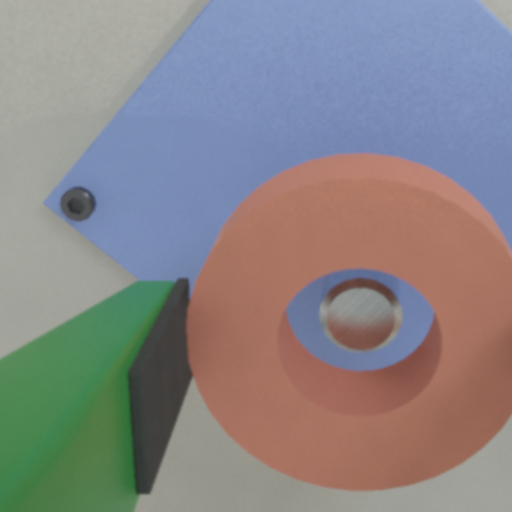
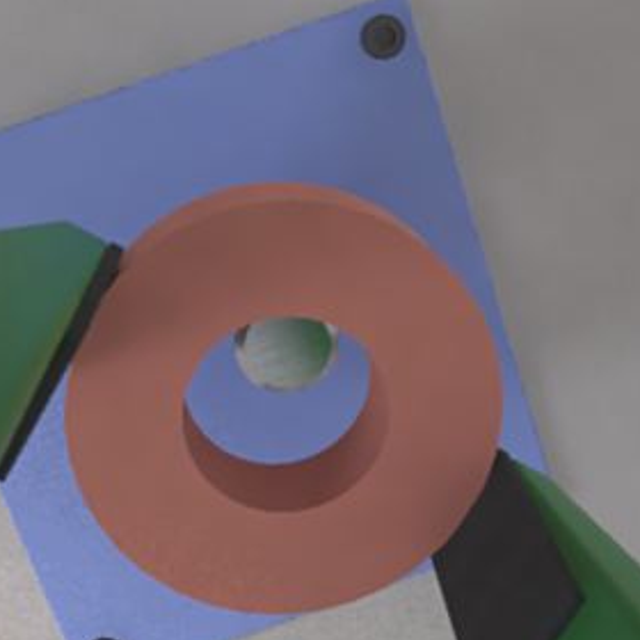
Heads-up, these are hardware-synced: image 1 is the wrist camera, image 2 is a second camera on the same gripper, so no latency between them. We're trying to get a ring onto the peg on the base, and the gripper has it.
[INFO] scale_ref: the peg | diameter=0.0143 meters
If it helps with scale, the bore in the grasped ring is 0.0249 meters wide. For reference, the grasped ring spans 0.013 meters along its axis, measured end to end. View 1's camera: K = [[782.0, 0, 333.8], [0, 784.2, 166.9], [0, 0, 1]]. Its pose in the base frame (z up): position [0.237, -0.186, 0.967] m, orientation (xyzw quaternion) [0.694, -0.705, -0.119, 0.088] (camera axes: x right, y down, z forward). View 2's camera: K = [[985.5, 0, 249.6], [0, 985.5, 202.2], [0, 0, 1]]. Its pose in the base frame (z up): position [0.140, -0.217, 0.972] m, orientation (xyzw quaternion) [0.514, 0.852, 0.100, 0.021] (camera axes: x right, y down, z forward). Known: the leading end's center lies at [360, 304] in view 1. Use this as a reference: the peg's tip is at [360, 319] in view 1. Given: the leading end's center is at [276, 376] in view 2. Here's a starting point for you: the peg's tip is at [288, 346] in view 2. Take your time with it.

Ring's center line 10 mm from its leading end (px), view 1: [359, 334]
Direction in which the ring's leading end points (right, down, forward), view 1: [0.04, -0.29, 0.96]
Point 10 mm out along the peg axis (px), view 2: [296, 373]
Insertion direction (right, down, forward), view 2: [-0.07, -0.19, 0.98]
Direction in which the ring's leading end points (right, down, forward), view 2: [-0.07, -0.19, 0.98]
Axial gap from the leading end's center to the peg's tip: 2.1 mm
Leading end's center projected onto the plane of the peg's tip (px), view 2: [275, 370]
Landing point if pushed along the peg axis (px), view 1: [360, 299]
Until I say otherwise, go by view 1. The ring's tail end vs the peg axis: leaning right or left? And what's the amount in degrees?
0.0 degrees
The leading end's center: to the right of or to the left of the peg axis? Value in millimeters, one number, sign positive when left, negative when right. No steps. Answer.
0.2
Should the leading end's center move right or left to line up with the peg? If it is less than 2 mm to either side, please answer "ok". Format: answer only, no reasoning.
ok
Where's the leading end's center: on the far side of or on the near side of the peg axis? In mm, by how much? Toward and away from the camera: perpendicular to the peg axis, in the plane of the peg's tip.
Near side, 3.8 mm
